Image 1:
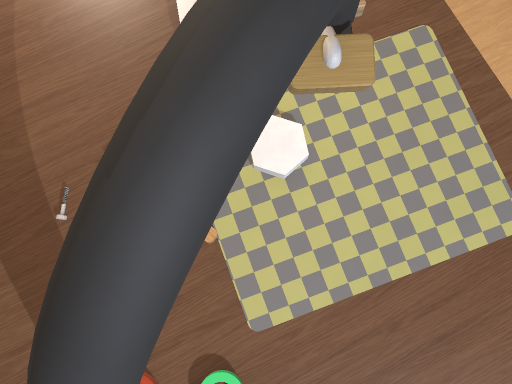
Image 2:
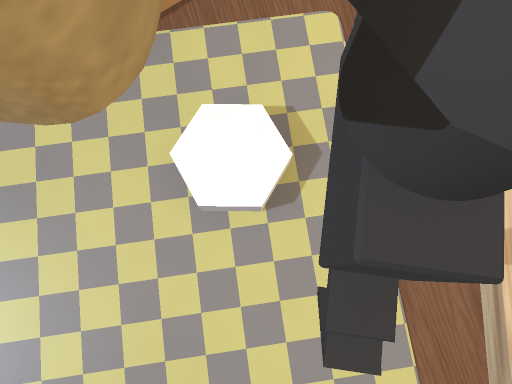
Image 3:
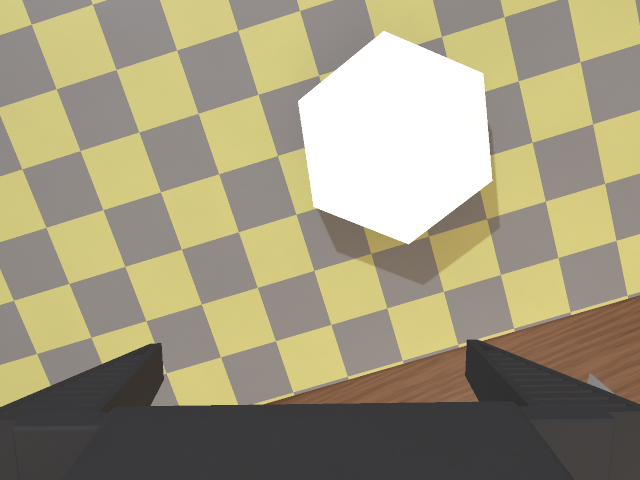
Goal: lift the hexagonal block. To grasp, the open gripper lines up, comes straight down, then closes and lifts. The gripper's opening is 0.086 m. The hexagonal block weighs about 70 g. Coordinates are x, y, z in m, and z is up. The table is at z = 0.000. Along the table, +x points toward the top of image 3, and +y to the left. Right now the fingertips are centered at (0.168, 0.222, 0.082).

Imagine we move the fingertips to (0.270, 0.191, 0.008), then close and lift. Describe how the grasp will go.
A finger catches its edge, and pushes it aside.

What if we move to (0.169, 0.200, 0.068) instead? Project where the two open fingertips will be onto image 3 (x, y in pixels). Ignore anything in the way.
(247, 340) and (524, 336)

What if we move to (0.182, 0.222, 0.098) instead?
(141, 335) and (487, 331)
